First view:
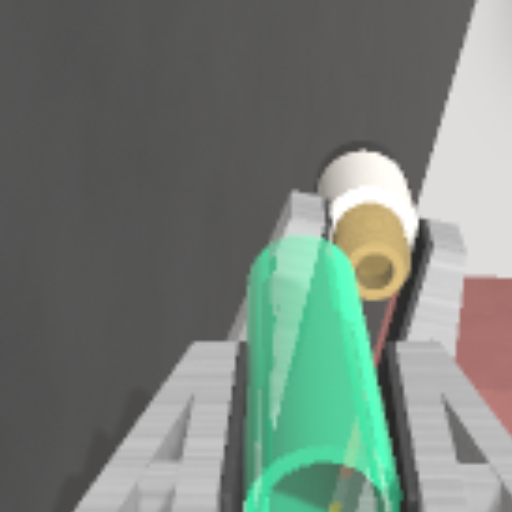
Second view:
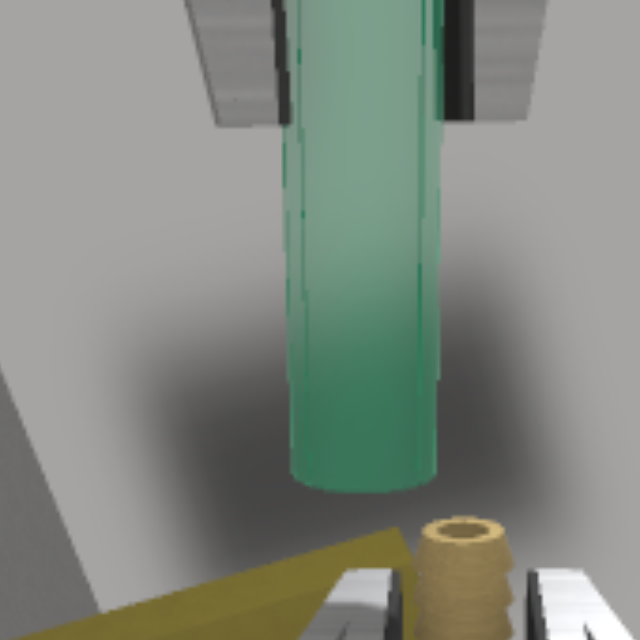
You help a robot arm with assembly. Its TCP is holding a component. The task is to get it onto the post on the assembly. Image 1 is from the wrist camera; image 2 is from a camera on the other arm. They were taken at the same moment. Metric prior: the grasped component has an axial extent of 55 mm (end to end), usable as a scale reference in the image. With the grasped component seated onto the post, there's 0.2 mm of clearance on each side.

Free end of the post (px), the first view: (374, 271)
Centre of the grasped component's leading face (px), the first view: (301, 285)
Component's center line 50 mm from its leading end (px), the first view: (321, 486)
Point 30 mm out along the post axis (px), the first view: (390, 368)
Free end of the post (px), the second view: (463, 530)
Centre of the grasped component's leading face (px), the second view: (364, 474)
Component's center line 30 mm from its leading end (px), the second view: (361, 114)
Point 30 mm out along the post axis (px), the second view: (461, 189)
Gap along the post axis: 0.0059 m
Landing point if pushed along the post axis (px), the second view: (366, 536)
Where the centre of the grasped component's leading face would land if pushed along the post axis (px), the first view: (301, 269)
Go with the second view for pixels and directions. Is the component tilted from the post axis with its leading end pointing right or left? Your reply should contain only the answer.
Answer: Left
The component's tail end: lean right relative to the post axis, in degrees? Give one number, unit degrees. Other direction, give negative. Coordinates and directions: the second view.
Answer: +2
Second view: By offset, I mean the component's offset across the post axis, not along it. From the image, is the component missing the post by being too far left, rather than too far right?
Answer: Yes
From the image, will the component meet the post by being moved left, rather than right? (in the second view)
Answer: No
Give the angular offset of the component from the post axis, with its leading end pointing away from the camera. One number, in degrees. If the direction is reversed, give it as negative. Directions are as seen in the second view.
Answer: 0
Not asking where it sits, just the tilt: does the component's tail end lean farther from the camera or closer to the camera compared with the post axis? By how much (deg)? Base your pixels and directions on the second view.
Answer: 0°
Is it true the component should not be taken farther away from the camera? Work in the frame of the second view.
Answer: No
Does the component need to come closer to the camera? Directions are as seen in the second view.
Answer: No.
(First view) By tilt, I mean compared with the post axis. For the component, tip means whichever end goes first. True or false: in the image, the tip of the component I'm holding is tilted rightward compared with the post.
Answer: False
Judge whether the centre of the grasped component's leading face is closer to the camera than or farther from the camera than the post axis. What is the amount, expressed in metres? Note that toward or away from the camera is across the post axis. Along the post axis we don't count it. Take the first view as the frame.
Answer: Closer, 0.0012 m
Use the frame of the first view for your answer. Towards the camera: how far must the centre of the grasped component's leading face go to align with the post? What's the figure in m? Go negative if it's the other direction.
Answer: -0.0012
